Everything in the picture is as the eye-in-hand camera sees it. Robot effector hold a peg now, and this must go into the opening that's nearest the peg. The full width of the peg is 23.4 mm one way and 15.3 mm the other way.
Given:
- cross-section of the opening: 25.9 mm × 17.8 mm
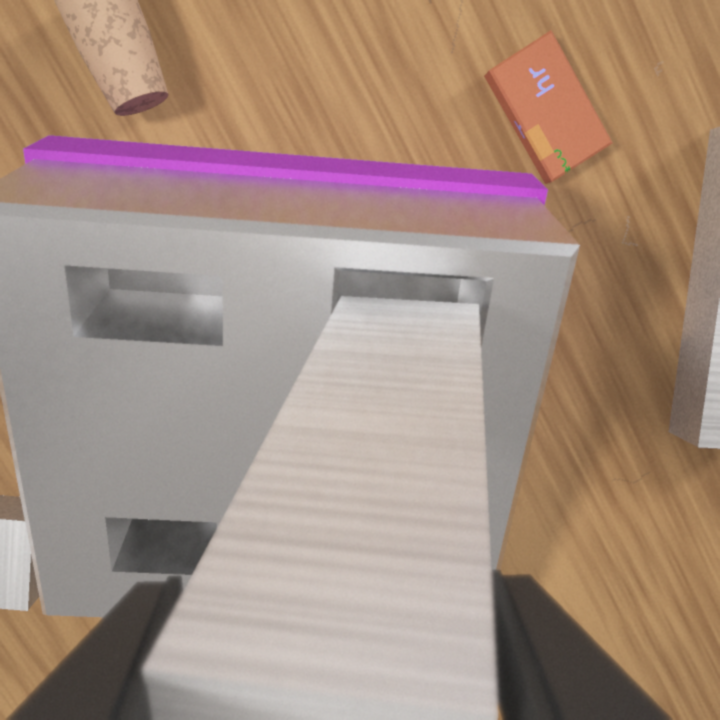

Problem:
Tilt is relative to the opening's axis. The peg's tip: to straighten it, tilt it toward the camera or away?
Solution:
Toward, by 7°.

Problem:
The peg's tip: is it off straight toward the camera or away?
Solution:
Away, by 7°.

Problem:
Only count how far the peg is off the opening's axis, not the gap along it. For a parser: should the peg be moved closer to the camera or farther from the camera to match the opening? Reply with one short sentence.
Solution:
It should be moved closer to the camera.

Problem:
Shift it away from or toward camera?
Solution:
Toward

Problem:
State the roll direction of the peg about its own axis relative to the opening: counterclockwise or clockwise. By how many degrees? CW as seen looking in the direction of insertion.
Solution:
4° counterclockwise

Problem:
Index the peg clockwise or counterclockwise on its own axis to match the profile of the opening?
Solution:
clockwise

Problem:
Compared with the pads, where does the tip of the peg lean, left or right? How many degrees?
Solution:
10° right

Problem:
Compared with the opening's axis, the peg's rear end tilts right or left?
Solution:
left

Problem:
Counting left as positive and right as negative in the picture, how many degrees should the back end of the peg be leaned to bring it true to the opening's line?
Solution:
-8°

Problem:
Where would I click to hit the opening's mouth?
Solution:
[408, 324]

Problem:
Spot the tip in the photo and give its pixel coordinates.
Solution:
[407, 341]

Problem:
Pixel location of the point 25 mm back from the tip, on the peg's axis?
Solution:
[393, 407]

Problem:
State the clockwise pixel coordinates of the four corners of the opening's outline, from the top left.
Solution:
[339, 272], [487, 283], [471, 371], [333, 363]

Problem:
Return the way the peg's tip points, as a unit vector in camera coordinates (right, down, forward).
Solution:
[0.14, -0.39, 0.91]

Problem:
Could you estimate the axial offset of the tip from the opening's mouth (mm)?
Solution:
5

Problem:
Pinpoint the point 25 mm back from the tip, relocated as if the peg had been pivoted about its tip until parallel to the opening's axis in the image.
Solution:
[422, 421]

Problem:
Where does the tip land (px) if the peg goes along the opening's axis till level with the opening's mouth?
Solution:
[405, 329]
